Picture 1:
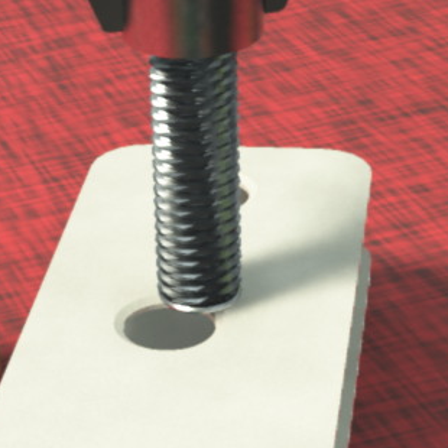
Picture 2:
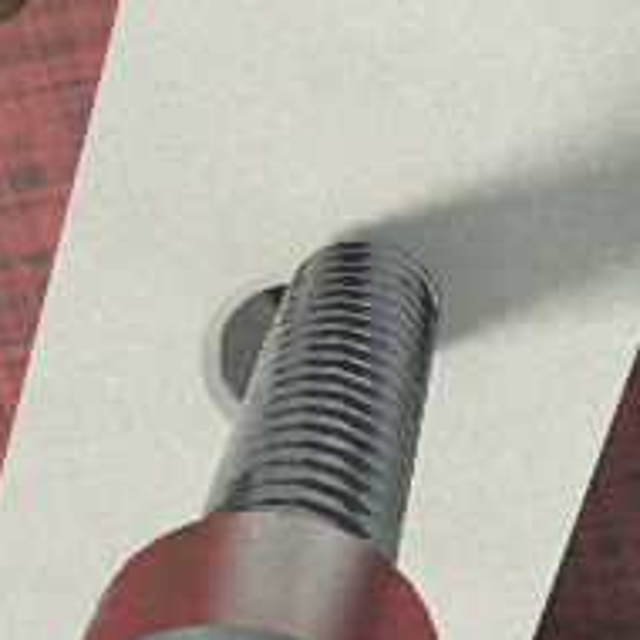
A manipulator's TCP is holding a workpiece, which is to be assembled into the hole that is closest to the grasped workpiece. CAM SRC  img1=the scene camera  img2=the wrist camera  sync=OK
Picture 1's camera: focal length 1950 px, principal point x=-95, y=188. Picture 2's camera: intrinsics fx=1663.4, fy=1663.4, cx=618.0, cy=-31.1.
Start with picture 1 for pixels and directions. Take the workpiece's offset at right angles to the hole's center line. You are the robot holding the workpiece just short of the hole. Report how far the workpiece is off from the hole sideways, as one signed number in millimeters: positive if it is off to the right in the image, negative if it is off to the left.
+7 mm
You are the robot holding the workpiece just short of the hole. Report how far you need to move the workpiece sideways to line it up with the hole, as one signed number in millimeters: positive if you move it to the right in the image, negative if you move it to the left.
-7 mm
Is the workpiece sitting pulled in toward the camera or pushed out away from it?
Pushed out away from the camera, 10 mm.
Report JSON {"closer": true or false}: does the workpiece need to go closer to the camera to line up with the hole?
{"closer": true}
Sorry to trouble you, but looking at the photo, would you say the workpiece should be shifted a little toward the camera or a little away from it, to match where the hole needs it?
toward
